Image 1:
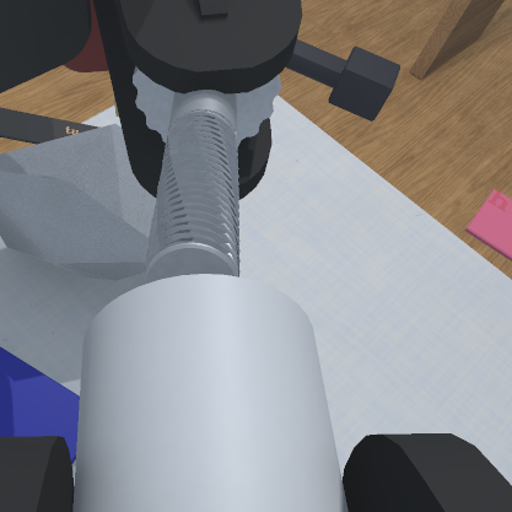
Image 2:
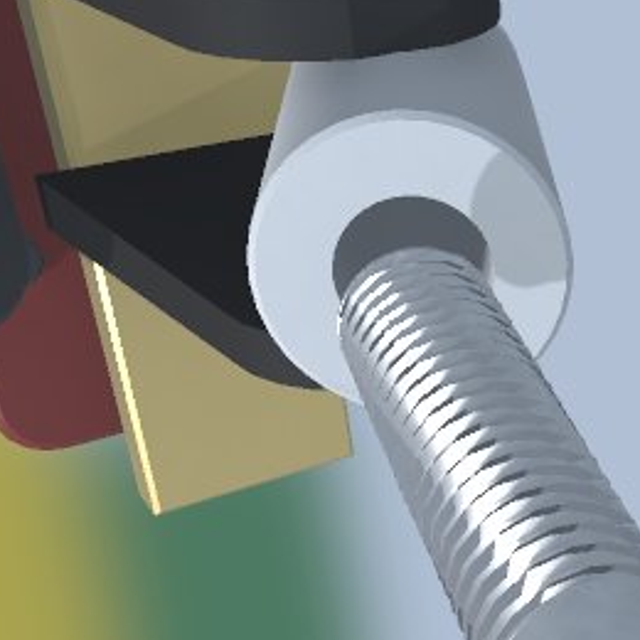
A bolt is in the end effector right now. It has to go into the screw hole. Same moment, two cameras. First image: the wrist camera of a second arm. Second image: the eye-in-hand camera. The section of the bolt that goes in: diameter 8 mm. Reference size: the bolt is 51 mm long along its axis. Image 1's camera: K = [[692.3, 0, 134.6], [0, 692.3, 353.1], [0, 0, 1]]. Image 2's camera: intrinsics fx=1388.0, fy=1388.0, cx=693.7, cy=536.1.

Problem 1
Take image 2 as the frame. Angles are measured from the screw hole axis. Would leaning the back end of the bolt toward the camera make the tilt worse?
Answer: No
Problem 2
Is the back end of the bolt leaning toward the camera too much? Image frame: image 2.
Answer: No
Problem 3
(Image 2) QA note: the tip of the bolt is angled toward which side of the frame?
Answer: Left
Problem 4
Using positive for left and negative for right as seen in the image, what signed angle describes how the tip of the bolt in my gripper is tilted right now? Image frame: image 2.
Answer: 13°
